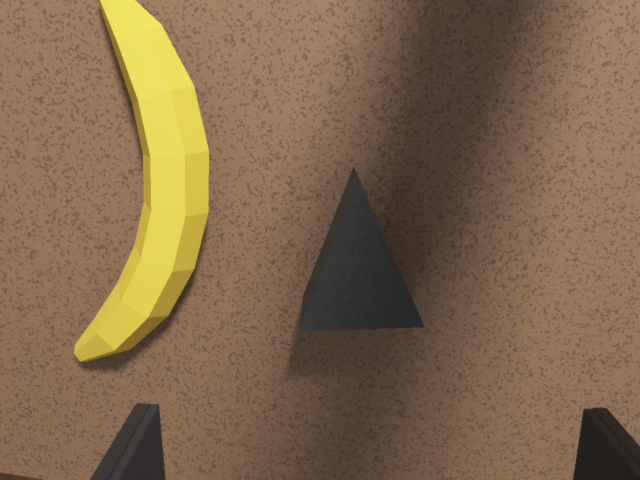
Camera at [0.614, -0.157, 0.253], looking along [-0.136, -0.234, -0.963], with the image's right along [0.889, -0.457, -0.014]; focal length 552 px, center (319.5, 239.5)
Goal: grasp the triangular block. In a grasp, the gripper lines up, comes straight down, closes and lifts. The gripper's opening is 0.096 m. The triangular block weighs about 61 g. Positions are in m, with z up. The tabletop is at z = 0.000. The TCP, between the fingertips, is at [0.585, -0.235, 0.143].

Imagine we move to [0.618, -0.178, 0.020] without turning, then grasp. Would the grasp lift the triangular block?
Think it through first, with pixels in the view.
Open fingertips: [243, 125] and [474, 126]
Their height above the table: 0.020 m
Way in: clear.
Between the pads: nothing. They close 0.007 m to the side of it.
Answer: No

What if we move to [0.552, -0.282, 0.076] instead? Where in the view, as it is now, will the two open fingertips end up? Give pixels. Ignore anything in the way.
[205, 466] and [459, 469]

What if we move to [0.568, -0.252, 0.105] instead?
[181, 434] and [490, 437]

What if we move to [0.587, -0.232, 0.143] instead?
[163, 437] and [578, 441]
